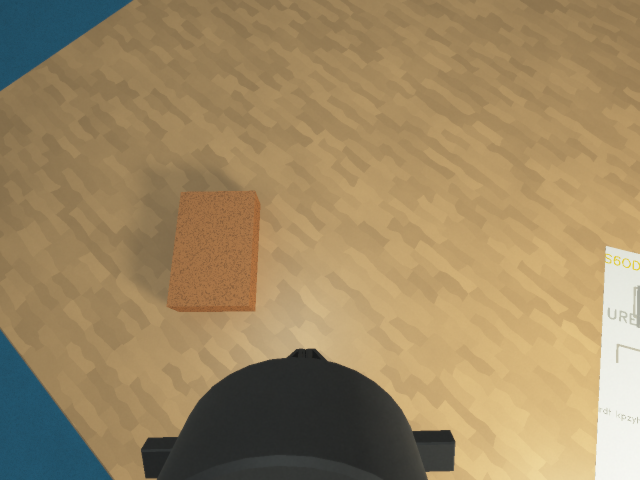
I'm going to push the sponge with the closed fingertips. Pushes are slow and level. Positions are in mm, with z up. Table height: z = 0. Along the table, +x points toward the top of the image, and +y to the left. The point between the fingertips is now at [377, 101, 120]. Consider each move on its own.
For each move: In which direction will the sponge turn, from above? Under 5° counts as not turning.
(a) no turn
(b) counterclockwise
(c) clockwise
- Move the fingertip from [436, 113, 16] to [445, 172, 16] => c
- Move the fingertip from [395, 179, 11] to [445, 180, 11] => a
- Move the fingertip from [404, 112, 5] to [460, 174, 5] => c
